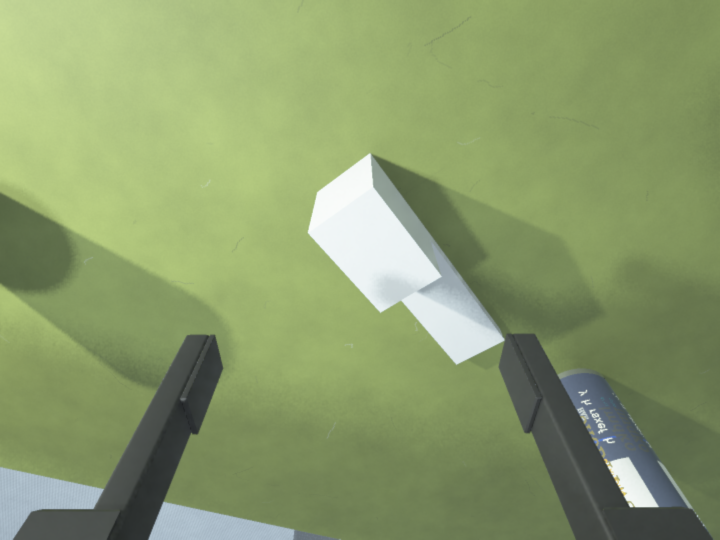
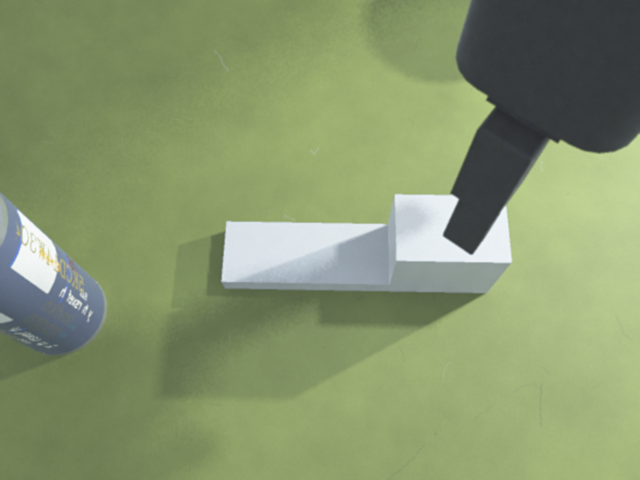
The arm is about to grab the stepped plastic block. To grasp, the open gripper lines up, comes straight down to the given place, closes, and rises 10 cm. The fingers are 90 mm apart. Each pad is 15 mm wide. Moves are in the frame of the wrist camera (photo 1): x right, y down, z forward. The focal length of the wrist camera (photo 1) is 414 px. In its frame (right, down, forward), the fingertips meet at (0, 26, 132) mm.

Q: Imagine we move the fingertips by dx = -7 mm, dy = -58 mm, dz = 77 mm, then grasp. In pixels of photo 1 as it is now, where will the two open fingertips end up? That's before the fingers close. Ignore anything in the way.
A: (257, 207) and (435, 206)

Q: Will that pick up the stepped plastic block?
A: No

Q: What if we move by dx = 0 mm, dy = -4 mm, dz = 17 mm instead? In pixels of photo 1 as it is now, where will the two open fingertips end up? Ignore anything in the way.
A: (235, 330) and (485, 329)

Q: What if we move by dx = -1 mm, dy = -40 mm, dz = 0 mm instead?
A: (218, 225) and (500, 224)

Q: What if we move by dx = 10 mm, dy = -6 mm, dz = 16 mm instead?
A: (262, 324) and (513, 323)

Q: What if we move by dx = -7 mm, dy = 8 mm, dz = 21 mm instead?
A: (221, 362) and (464, 361)

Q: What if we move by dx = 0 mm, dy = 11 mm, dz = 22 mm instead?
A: (239, 368) and (481, 367)

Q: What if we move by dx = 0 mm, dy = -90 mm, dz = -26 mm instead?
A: (185, 21) and (536, 19)

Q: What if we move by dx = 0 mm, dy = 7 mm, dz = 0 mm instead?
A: (219, 372) and (501, 370)

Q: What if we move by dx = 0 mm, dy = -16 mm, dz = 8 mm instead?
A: (227, 300) and (493, 299)
